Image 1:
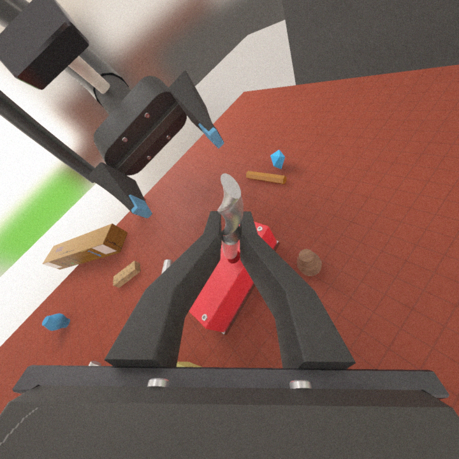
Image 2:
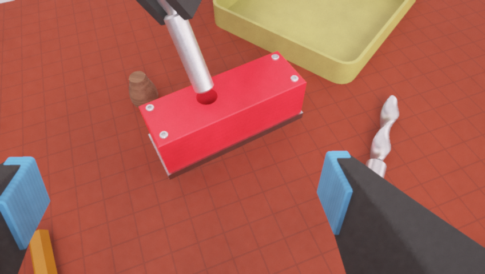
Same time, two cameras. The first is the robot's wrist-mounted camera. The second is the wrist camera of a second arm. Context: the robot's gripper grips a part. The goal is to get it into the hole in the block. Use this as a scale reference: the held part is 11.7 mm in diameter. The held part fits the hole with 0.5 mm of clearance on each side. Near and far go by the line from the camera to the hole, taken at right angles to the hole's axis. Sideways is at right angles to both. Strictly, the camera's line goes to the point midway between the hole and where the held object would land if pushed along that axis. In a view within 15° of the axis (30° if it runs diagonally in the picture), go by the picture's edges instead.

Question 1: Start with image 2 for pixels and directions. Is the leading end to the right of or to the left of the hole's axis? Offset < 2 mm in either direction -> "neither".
neither

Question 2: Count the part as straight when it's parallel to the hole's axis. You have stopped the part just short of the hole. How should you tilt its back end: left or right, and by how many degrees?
Right, 13°

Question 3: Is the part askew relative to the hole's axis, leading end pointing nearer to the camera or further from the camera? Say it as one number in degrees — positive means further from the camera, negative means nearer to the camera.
-27

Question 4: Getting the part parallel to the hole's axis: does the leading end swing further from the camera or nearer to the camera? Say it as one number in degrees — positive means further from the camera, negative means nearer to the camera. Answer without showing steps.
27
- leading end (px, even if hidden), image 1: (230, 252)
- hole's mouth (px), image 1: (233, 256)
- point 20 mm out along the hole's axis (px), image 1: (223, 246)
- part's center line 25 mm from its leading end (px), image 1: (230, 244)
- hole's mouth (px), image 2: (206, 96)
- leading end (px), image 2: (205, 89)
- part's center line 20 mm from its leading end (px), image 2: (191, 57)
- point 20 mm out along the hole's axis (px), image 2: (202, 72)
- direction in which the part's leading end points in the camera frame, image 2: [0.31, 0.81, 0.49]
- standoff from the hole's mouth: 6.9 mm
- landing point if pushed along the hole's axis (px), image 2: (206, 97)
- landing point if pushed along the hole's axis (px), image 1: (233, 255)

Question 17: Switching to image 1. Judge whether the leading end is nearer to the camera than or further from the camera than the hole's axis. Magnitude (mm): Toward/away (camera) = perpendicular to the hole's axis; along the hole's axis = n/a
0.6 mm further

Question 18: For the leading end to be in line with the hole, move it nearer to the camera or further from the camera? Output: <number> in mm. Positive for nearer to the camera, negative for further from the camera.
0.6
